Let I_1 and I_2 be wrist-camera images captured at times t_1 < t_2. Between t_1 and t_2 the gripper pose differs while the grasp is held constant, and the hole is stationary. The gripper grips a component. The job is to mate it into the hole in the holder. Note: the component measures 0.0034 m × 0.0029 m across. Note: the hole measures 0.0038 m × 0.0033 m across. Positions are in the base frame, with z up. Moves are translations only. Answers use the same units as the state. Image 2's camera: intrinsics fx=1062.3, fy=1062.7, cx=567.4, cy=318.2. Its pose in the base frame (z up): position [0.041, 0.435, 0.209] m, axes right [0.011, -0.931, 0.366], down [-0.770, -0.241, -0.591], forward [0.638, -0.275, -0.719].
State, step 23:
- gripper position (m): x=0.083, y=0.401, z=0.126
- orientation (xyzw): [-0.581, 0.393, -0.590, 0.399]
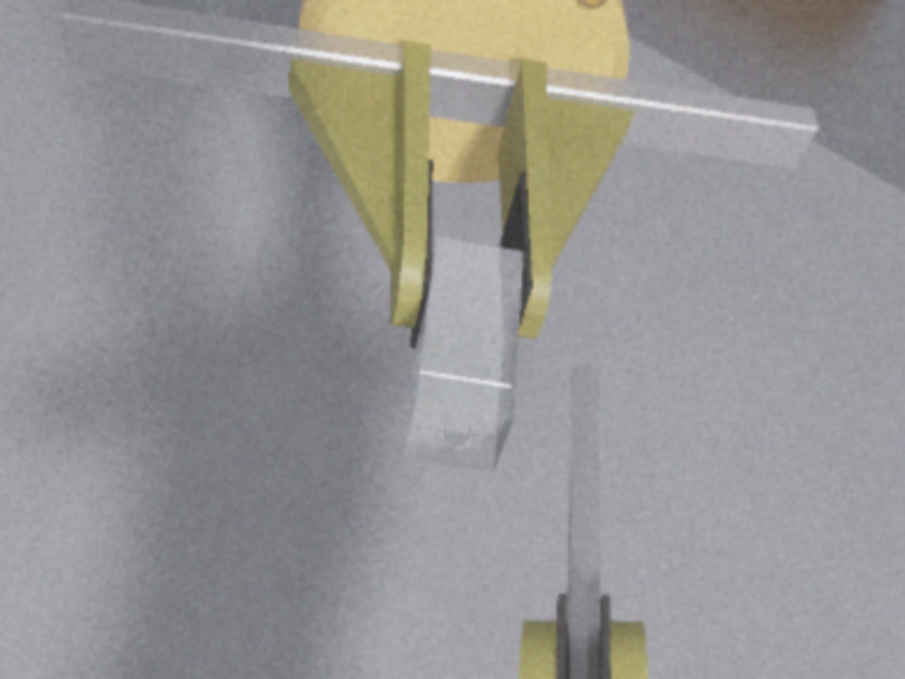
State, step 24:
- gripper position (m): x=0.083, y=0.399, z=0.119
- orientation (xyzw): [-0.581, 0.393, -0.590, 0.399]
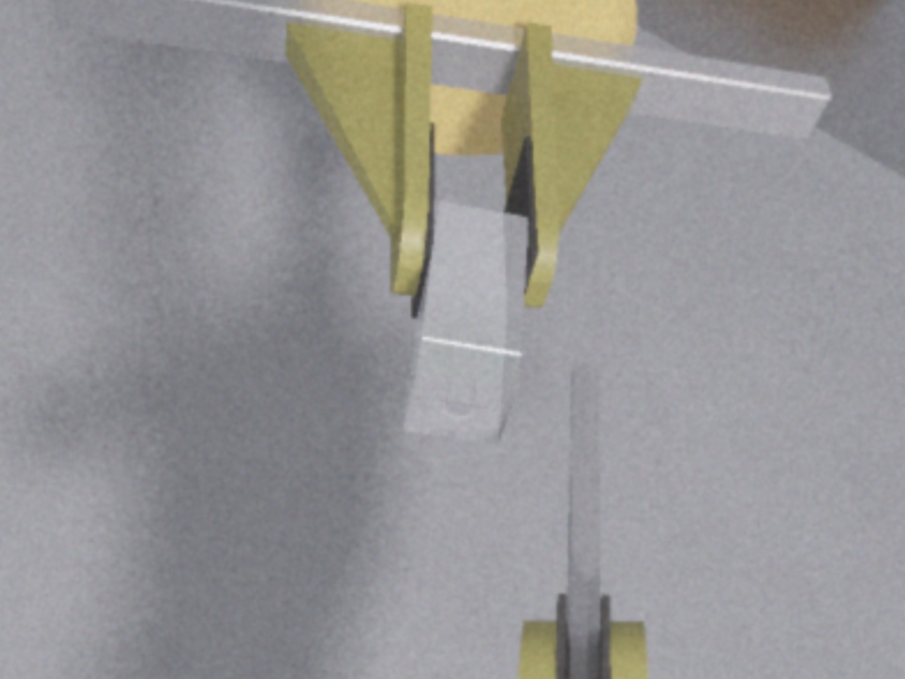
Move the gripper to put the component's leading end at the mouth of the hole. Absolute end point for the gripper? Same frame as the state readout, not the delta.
x=0.086, y=0.409, z=0.102
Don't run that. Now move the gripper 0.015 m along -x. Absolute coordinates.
x=0.068, y=0.399, z=0.119
